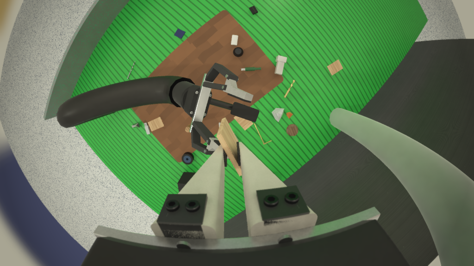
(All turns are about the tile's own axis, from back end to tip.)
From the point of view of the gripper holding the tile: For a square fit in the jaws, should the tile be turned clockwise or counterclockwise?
Clockwise
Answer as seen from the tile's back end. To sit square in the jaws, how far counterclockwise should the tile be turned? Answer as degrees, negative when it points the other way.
-23.1
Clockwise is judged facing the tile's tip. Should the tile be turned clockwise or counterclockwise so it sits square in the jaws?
Counterclockwise
